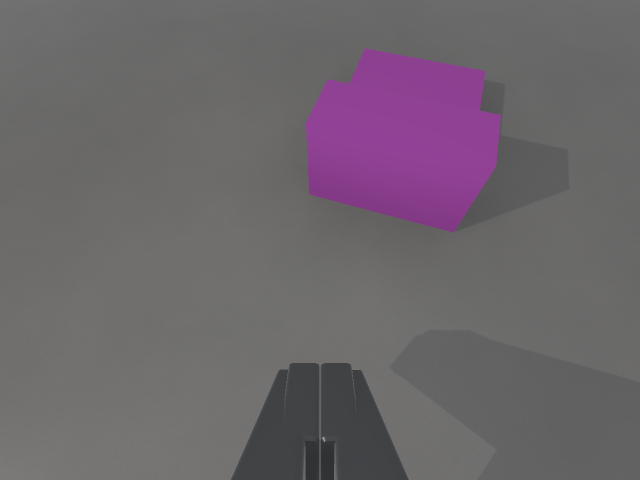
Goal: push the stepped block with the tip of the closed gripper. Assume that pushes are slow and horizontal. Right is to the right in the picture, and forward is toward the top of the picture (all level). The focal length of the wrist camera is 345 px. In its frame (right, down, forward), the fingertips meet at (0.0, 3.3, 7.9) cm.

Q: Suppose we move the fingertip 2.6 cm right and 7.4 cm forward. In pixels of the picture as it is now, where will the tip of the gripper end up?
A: (397, 147)

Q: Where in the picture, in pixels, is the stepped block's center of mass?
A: (401, 134)

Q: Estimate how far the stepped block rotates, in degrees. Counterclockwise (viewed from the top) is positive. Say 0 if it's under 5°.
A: 0
